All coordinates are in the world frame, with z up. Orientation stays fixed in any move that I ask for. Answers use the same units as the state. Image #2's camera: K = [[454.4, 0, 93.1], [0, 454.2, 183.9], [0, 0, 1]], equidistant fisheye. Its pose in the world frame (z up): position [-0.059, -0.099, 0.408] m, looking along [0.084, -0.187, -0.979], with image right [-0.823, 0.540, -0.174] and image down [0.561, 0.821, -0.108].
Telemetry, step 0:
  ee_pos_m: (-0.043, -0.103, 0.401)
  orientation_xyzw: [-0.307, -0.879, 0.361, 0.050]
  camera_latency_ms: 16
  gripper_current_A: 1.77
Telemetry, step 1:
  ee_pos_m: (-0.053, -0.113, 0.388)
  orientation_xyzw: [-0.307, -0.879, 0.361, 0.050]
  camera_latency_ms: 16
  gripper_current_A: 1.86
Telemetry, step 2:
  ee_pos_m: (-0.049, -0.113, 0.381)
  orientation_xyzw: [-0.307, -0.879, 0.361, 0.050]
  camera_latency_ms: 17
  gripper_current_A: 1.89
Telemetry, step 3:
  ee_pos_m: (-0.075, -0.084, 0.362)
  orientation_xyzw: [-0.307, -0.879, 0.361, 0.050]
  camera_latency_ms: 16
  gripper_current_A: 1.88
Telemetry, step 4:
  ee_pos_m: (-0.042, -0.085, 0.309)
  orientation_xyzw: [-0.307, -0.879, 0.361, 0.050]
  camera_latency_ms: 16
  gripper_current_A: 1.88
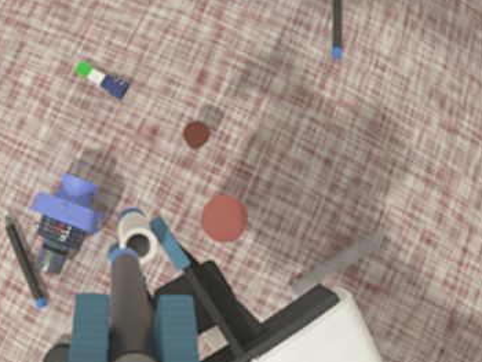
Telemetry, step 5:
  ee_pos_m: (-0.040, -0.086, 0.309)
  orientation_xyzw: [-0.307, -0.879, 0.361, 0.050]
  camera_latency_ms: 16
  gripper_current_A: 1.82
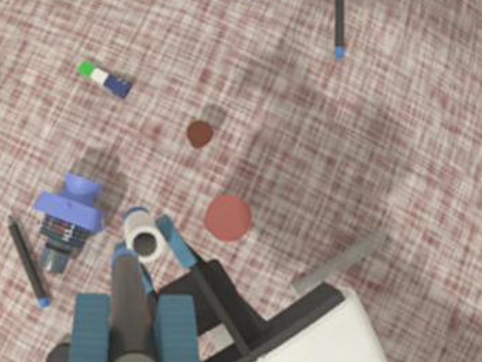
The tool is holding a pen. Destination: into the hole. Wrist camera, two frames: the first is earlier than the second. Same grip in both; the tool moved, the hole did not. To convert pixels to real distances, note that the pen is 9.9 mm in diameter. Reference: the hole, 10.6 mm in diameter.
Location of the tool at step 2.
(-0.049, -0.113, 0.381)
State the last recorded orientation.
[-0.307, -0.879, 0.361, 0.050]
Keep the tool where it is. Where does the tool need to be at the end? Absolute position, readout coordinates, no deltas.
(-0.040, -0.086, 0.309)
